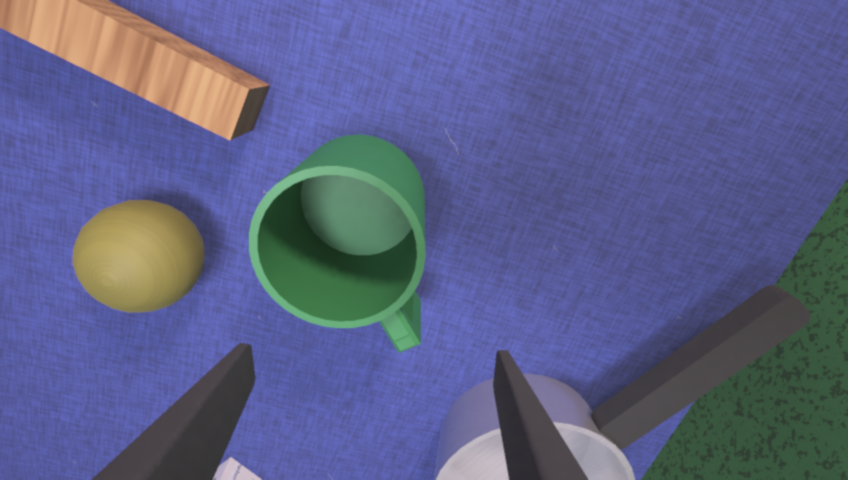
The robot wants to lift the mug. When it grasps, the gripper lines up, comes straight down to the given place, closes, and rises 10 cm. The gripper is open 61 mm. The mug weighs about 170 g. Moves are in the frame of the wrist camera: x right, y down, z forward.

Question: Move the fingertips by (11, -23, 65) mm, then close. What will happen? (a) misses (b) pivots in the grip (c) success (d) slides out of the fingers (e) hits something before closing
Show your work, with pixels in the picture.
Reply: Open fingertips: (341, 258) and (495, 263)
Their height above the table: 85 mm
Way in: clear.
Between the pads: nothing. They close 8 mm short of it.
Answer: a
